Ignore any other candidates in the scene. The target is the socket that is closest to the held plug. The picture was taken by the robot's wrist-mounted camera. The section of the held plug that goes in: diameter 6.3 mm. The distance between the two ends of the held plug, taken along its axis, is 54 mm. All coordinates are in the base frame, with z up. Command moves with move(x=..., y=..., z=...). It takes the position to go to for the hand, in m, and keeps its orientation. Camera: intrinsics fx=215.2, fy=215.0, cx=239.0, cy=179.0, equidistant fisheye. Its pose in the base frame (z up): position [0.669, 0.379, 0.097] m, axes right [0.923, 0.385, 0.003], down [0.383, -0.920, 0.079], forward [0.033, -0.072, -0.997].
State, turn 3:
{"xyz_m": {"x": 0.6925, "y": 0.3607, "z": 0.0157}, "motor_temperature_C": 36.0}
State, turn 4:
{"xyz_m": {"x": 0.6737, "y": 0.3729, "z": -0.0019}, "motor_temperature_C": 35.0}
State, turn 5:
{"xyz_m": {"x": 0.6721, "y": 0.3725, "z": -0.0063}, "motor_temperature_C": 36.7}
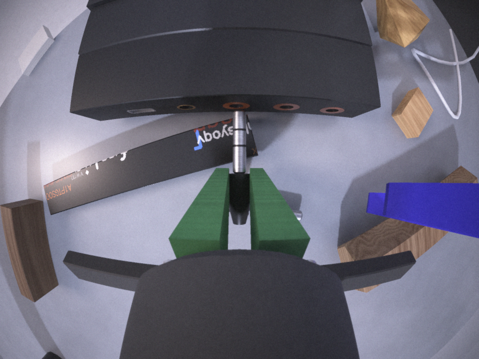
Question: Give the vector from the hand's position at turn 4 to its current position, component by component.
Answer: {"x": -0.0016, "y": -0.0004, "z": -0.0044}
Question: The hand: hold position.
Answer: move(x=0.6721, y=0.3725, z=-0.0063)
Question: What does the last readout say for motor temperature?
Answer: 36.7 C
